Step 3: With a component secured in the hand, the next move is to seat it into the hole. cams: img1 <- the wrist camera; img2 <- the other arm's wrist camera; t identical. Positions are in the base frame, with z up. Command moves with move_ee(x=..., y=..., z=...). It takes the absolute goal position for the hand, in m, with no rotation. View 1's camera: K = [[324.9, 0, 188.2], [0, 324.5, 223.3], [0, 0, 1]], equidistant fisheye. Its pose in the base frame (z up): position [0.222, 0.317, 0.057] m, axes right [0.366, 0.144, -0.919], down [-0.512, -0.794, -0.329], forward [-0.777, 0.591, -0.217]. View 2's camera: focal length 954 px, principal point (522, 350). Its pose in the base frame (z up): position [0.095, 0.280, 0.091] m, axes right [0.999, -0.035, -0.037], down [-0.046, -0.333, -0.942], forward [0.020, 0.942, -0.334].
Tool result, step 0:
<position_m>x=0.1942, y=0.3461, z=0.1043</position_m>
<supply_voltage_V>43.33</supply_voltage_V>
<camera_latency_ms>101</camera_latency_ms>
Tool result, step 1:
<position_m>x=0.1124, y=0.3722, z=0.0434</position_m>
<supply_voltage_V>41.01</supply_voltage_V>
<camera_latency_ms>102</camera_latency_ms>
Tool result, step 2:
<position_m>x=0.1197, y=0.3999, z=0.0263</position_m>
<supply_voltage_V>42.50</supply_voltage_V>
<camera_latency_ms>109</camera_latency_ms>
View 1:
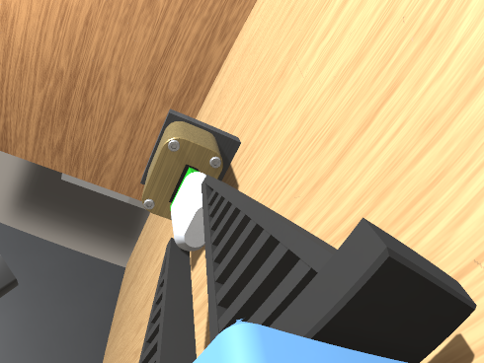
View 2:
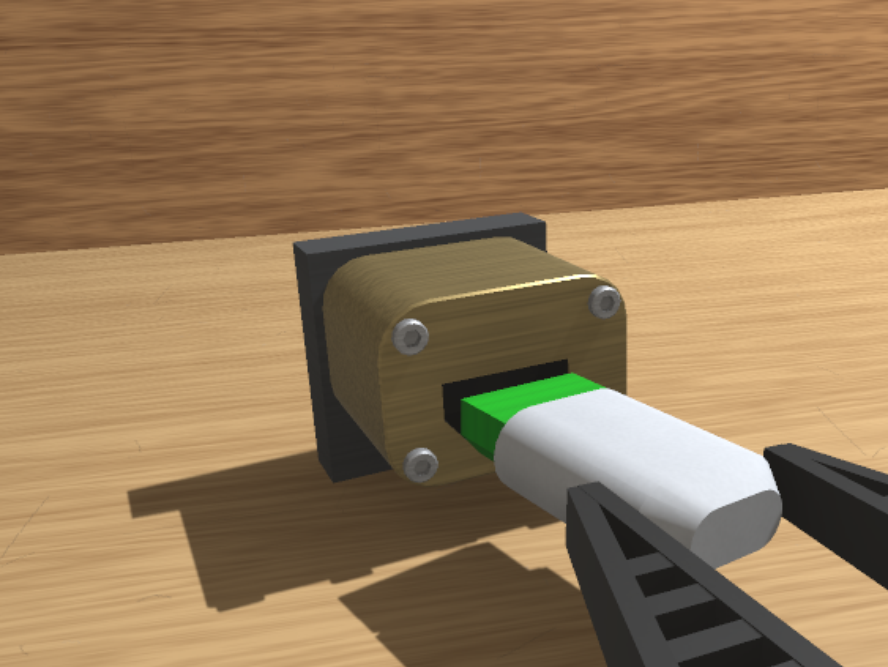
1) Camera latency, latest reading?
109 ms
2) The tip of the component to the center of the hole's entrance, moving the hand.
move_ee(x=0.1181, y=0.4036, z=0.0273)
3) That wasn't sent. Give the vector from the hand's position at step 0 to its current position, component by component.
x=-0.0745, y=0.0538, z=-0.0780
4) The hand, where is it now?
x=0.1197, y=0.3999, z=0.0263
